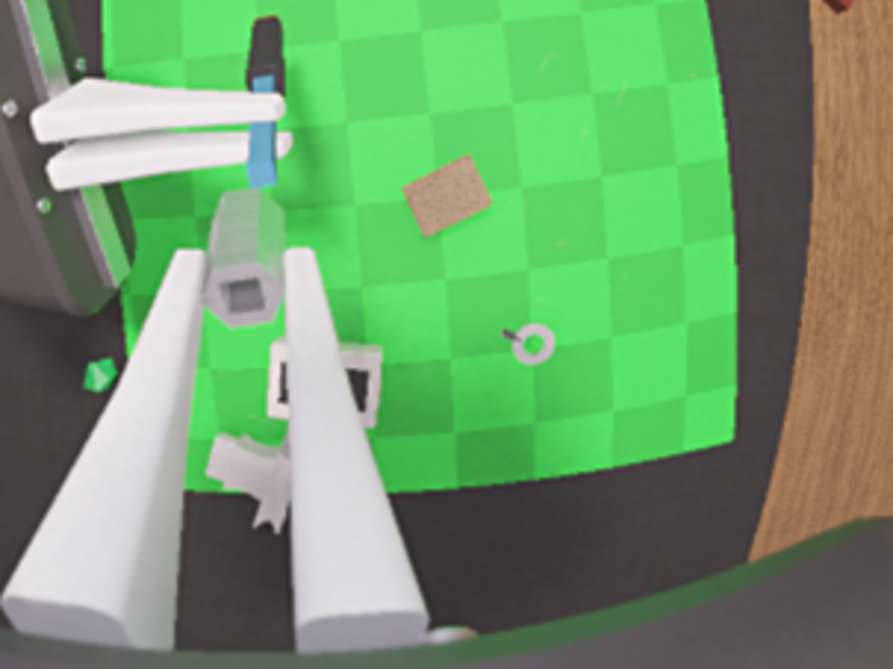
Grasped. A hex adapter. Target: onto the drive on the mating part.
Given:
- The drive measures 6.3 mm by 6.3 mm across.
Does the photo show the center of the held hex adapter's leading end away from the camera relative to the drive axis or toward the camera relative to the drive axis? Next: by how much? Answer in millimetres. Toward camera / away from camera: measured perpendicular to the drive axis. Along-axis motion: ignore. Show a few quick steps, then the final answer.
Leading end at x=248, y=216, drive at x=261, y=174
Gap along the axis ≈ 29.8 mm
Pushed straight on, it lands at x=253, y=154
Its miss has a component of 19.9 px toward the camera
Scale that way ≈ 3.77 px/mm
Offset = 19.9 / 3.77 = 5.3 mm
Answer: toward, 5.3 mm

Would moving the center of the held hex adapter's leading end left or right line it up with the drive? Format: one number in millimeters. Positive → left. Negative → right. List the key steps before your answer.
Leading end at x=248, y=216, drive at x=261, y=174
Gap along the axis ≈ 29.8 mm
Pushed straight on, it lands at x=253, y=154
Its miss has a component of 9.4 px left
Scale that way ≈ 4.2 px/mm
Offset = 9.4 / 4.2 = 2.2 mm
Answer: -2.2
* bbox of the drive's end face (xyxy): [245, 160, 276, 188]
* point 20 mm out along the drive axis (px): x=259, y=215
